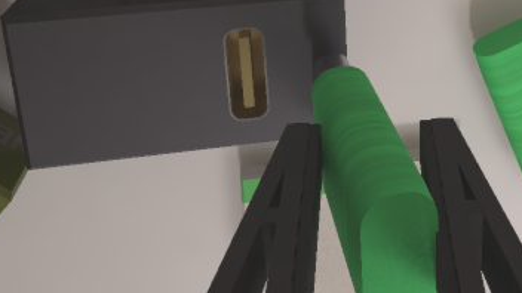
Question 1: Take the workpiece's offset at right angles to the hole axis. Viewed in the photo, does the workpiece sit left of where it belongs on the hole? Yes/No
No
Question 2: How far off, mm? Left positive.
-15.8 mm
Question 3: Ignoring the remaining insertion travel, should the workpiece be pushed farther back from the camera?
No.
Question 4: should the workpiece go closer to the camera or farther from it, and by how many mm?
closer to the camera, 5.5 mm
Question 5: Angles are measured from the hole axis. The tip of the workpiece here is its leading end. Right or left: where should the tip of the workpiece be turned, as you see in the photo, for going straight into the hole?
right
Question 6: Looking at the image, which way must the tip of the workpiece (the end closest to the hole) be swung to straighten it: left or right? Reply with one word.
right
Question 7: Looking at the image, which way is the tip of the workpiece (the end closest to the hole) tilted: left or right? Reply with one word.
left
